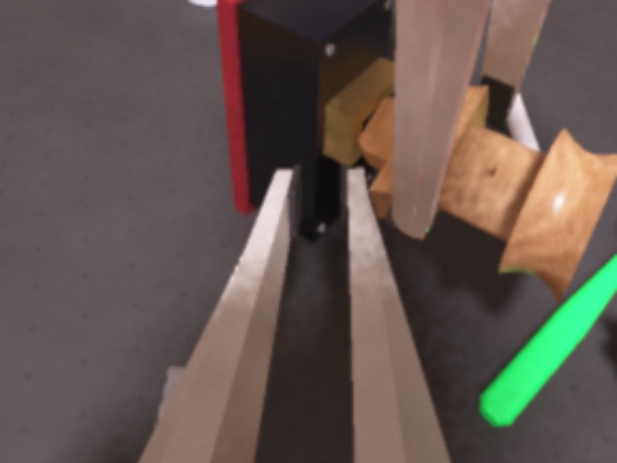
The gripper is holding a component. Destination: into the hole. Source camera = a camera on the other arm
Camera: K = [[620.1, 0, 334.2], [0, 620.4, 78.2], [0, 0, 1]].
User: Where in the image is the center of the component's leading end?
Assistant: [372, 125]
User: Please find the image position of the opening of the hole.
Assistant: [379, 116]
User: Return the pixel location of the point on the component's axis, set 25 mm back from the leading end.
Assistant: [427, 150]
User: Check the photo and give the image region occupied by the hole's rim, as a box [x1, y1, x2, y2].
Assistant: [359, 87, 397, 147]
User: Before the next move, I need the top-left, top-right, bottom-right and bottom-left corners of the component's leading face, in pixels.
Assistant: [384, 98], [387, 110], [361, 151], [357, 140]
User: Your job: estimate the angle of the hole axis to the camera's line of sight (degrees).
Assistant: 69
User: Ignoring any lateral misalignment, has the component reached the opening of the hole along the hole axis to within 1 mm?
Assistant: yes
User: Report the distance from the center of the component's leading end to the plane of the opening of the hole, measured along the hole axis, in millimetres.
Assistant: 0.5
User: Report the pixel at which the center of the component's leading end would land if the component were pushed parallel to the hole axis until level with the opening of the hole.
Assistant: [371, 124]
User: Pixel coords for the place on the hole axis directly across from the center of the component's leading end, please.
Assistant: [380, 117]
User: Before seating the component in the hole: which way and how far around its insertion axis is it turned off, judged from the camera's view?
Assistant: counterclockwise 23°
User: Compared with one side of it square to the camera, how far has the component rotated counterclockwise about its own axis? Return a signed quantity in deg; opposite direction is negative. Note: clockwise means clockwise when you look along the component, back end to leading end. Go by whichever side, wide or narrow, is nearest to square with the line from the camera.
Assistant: -21
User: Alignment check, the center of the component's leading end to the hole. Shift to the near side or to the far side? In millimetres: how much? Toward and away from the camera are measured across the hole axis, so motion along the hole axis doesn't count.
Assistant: Unclear from this view: probably between 2.0 mm to the near side and 9.0 mm to the far side. A closer look or another angle would help.
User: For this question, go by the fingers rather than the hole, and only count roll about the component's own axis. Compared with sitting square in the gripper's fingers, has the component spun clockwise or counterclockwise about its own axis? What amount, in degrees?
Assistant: 19° counterclockwise
